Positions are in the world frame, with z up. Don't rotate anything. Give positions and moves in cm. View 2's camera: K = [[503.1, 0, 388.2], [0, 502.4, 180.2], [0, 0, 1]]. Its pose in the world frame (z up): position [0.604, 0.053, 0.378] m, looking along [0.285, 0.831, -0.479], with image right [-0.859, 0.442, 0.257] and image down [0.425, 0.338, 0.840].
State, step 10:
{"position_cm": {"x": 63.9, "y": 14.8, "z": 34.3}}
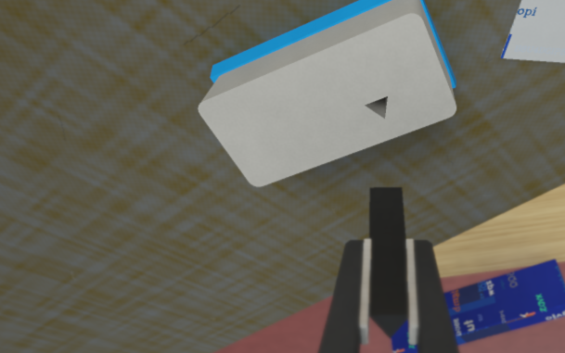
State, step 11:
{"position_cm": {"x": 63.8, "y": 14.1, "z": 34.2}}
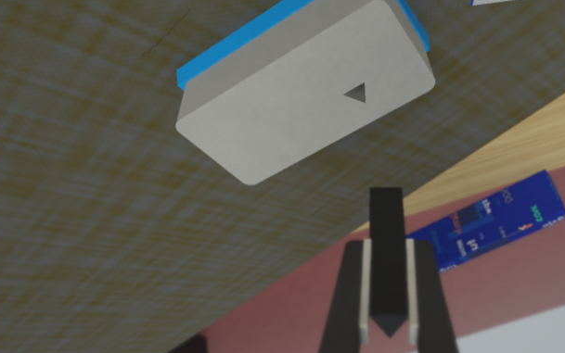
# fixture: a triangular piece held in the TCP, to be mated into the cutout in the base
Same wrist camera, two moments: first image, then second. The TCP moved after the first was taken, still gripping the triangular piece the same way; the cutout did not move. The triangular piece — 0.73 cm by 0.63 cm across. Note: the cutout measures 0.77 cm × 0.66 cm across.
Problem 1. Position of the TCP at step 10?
{"x": 63.9, "y": 14.8, "z": 34.3}
